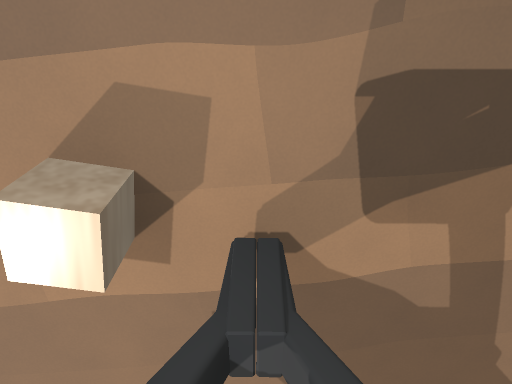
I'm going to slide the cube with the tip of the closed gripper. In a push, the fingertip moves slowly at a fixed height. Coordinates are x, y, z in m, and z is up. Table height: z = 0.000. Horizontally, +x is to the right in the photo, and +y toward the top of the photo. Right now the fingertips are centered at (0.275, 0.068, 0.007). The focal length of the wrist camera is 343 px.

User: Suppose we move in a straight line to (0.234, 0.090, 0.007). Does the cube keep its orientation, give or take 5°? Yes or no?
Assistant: No
